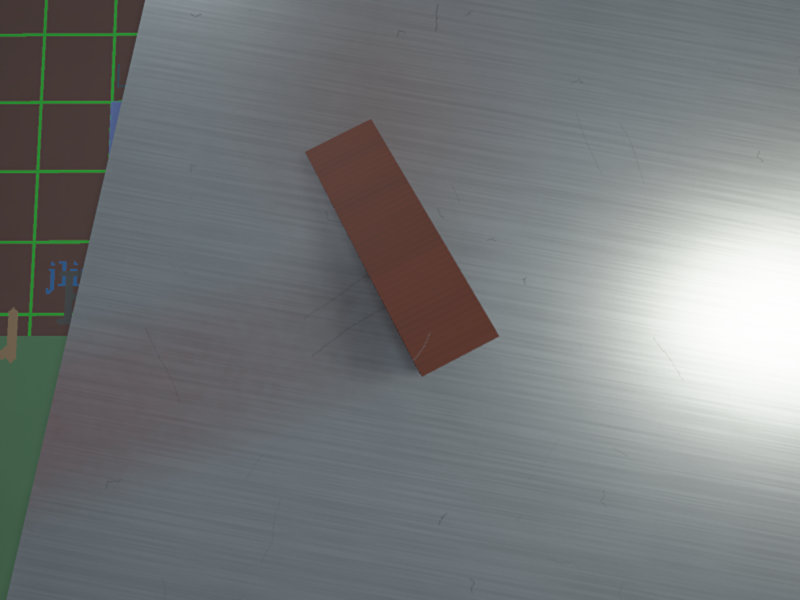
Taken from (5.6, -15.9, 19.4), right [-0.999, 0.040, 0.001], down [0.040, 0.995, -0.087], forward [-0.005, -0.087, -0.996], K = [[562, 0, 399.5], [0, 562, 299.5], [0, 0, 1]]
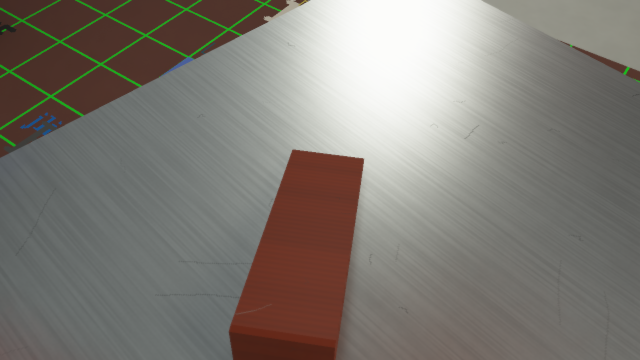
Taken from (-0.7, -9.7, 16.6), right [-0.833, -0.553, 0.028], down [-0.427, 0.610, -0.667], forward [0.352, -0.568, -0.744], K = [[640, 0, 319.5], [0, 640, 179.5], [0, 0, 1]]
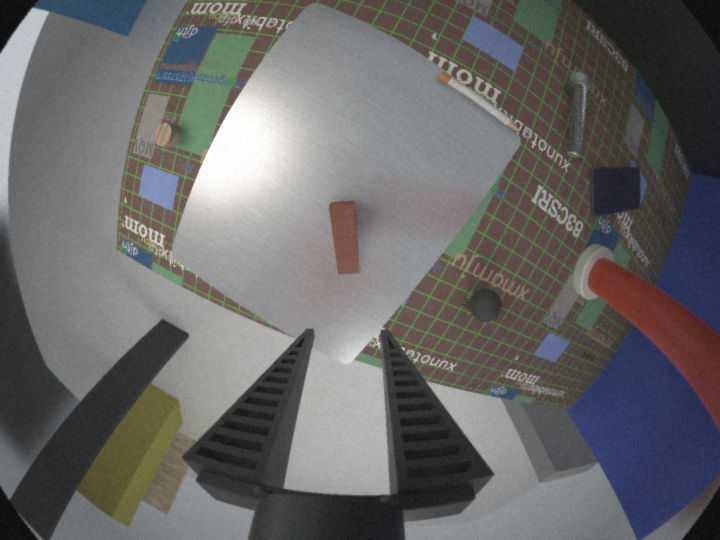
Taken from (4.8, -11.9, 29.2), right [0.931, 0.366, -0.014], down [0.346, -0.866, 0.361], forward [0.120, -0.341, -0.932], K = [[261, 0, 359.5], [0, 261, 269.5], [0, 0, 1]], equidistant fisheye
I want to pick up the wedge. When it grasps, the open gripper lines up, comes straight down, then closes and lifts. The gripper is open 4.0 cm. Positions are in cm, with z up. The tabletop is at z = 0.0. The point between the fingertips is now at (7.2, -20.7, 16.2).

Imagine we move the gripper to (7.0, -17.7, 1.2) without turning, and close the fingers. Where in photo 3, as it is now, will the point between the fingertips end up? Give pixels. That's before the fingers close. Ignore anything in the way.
(363, 230)

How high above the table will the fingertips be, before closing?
1.2 cm

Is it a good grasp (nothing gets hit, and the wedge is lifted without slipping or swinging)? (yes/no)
no

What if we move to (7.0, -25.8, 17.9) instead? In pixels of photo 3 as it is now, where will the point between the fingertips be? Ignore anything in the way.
(316, 402)

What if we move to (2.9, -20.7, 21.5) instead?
(246, 368)

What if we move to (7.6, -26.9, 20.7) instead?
(316, 447)
